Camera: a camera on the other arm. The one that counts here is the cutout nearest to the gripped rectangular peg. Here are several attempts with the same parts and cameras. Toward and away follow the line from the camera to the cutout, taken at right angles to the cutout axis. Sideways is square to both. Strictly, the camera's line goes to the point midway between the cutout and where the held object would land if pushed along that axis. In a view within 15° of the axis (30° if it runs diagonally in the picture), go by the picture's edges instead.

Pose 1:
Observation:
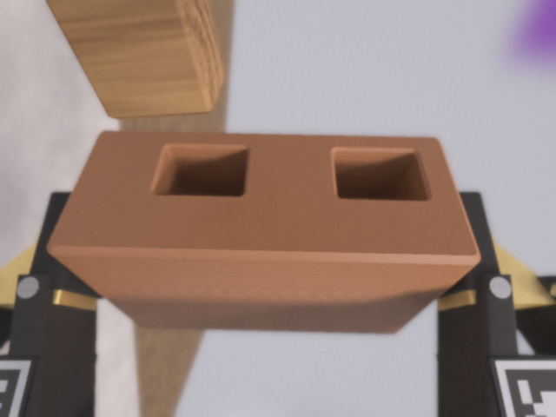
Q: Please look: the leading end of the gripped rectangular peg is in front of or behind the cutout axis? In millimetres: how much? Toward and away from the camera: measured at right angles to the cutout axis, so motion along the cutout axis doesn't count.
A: 2.9 mm behind

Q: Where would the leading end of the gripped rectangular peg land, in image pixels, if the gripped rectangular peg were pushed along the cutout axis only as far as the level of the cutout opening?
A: (190, 162)

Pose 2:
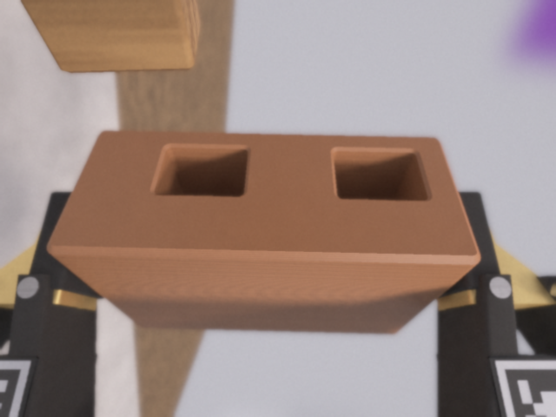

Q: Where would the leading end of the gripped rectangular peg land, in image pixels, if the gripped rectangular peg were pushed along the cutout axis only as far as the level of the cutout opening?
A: (180, 169)

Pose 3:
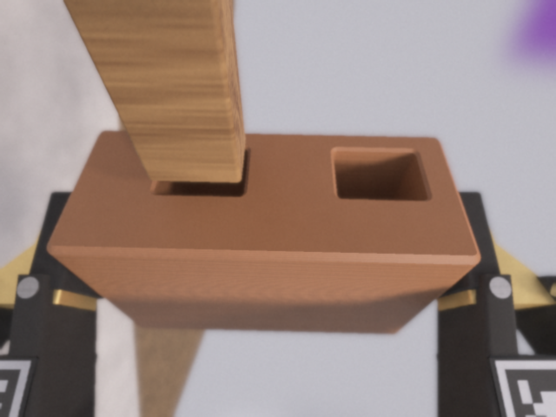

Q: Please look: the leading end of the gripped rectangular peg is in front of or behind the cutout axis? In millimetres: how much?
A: 0.0 mm

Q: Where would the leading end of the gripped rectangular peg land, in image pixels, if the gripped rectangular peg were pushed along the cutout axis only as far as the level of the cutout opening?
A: (202, 168)

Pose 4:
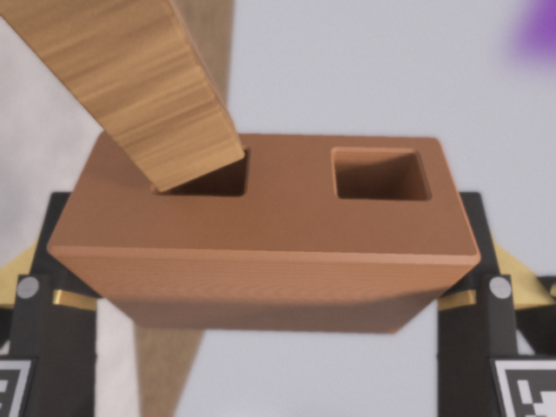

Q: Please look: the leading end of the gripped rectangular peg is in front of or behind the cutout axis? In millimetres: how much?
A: 0.0 mm

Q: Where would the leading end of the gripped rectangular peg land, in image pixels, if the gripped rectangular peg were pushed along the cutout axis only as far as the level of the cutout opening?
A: (203, 168)

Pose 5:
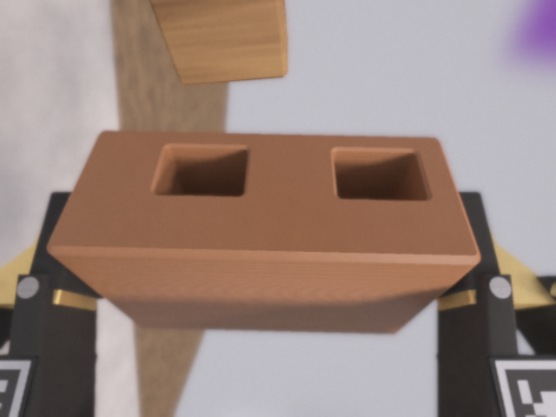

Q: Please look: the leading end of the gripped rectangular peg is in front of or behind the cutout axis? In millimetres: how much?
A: 5.3 mm behind

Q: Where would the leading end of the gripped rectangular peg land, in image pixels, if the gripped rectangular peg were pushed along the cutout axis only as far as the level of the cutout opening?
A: (245, 145)
